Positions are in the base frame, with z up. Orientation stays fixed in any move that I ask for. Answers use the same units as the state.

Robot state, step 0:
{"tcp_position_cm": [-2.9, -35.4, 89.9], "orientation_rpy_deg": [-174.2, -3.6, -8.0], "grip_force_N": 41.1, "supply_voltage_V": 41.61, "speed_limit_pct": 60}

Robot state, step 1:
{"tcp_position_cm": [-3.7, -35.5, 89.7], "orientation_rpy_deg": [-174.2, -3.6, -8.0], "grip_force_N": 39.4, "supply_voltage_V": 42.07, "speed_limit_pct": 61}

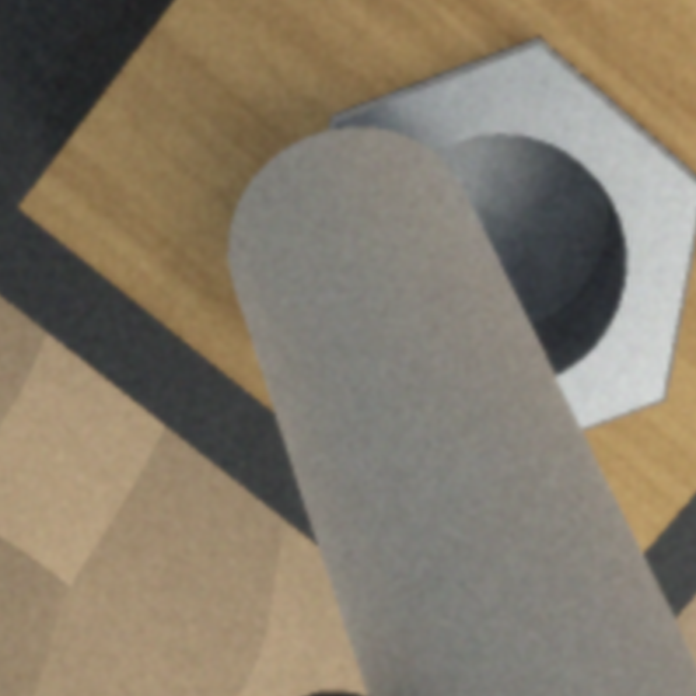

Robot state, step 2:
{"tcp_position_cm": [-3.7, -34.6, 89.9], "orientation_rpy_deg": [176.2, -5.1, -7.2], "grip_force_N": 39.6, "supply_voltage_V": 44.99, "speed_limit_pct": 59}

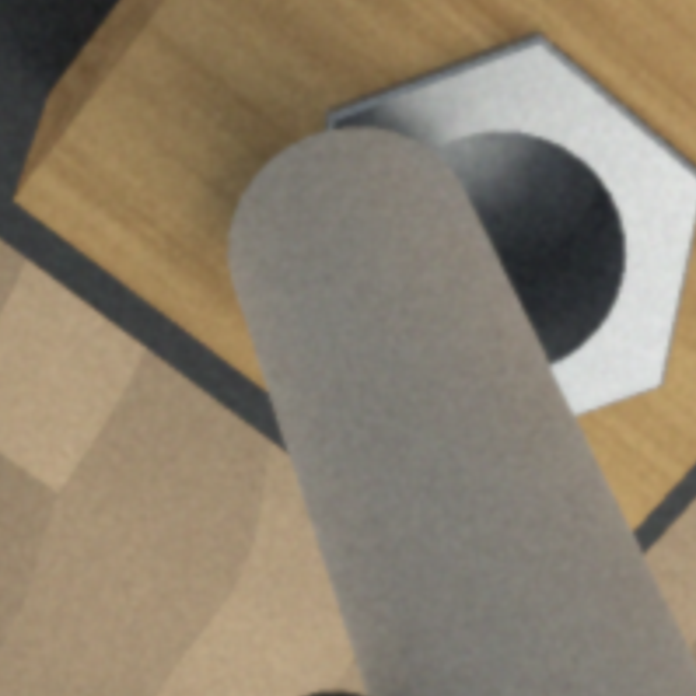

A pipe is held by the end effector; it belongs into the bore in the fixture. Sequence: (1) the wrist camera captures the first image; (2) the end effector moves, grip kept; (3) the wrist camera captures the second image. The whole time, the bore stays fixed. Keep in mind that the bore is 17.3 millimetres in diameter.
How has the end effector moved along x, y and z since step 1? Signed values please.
[0.0, 0.9, 0.2]

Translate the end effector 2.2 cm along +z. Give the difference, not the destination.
[0.0, 0.0, 2.2]

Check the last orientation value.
[176.2, -5.1, -7.2]
